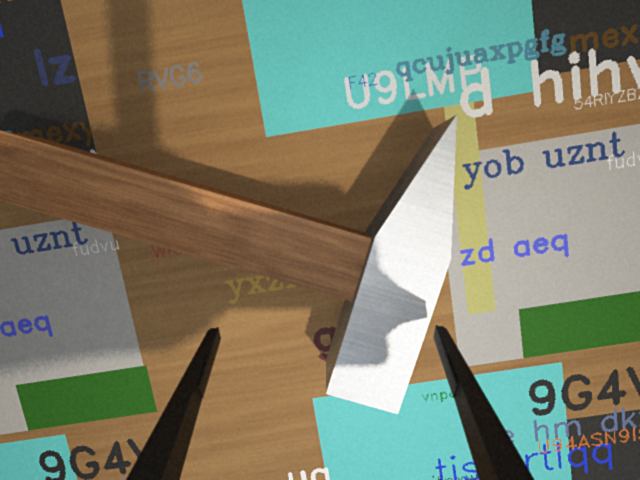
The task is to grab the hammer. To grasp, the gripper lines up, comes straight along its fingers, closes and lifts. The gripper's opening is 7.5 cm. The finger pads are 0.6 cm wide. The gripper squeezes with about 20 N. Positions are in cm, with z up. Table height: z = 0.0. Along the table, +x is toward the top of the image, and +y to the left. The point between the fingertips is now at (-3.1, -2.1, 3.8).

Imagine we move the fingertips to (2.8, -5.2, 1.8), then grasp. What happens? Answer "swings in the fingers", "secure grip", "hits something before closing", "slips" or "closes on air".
swings in the fingers

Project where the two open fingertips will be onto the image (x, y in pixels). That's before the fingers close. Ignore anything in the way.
(312, 163) and (509, 160)
